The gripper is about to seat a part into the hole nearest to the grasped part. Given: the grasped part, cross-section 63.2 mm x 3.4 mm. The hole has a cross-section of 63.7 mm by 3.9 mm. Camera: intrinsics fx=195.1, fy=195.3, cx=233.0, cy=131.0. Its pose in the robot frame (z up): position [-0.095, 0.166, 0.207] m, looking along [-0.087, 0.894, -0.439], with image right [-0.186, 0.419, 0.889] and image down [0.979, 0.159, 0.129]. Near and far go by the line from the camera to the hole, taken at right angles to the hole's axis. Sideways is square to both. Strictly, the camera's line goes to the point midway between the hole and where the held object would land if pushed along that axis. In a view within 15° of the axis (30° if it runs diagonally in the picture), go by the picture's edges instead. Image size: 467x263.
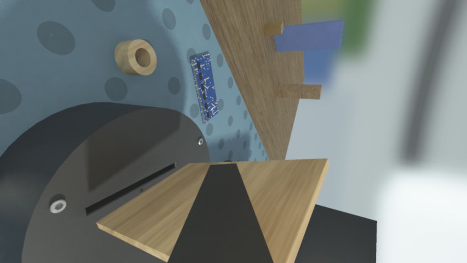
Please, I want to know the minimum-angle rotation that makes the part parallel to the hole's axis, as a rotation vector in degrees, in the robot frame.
[-14, 12, 0]
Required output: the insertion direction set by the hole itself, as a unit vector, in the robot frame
[0.00, 0.00, -1.00]
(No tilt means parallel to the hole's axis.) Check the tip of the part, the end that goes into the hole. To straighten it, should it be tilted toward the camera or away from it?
Toward the camera
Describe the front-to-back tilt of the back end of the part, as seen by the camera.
Leaning toward the camera
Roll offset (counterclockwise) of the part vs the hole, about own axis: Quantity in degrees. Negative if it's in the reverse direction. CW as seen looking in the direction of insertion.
6
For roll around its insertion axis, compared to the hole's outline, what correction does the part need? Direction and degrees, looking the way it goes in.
Clockwise 6°
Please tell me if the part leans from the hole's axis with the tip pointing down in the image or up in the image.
Down
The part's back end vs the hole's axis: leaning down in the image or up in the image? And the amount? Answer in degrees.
Up, 7°
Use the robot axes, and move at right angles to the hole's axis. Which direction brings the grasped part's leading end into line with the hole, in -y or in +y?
+y
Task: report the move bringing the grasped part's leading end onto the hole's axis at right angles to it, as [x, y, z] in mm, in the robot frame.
[-0.4, 1.5, 0.0]
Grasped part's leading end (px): (152, 189)
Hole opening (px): (140, 183)
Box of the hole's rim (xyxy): [86, 162, 175, 214]
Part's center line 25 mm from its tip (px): (177, 192)
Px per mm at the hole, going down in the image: 1.7
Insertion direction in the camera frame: [-0.89, -0.13, 0.44]
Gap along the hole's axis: 13.0 mm
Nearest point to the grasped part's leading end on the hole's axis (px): (154, 188)
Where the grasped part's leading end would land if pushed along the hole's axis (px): (138, 184)
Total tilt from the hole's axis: 19°
